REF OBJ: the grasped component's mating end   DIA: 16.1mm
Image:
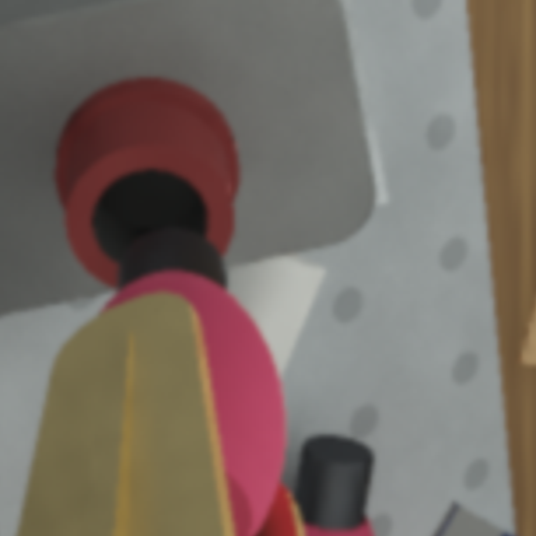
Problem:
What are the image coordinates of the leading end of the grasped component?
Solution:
(172, 273)

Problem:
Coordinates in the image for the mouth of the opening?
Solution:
(150, 221)

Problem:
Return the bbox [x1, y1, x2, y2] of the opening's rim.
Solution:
[91, 169, 209, 273]

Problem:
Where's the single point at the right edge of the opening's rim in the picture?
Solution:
(209, 217)

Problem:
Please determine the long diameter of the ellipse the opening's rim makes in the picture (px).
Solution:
118 px

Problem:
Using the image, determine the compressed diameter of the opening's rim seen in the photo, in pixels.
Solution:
104 px

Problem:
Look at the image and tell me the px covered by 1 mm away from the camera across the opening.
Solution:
5.7

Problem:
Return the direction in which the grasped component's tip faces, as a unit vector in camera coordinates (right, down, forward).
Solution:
[-0.04, -0.46, 0.89]

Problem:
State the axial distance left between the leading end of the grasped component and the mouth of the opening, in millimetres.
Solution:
15.7 mm

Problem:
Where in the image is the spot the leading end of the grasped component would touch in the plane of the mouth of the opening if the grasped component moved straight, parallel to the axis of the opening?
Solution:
(168, 224)

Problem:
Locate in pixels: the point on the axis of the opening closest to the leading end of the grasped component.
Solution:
(153, 270)

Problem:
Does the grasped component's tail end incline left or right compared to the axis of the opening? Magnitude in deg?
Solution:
Left, 1.8 degrees

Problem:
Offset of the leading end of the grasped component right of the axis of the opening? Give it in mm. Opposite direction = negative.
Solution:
+2.7

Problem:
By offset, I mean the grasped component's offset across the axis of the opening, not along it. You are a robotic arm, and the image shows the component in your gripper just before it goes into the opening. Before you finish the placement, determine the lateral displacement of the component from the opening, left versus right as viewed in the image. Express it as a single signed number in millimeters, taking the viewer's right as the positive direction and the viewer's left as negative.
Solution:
+2.7 mm
